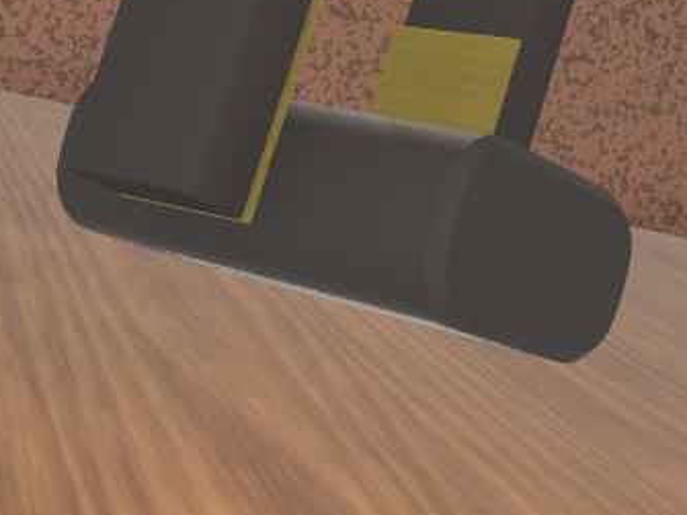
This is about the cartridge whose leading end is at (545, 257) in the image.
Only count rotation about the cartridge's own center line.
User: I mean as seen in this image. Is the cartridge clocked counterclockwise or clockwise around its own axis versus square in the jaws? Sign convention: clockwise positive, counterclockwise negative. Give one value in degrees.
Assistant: -4
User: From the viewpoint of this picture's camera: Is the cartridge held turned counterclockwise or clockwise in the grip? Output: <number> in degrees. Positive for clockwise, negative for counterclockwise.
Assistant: -4
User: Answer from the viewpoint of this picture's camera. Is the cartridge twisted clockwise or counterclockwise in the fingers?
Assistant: counterclockwise
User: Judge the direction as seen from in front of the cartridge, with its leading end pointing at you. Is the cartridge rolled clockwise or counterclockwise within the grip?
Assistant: counterclockwise
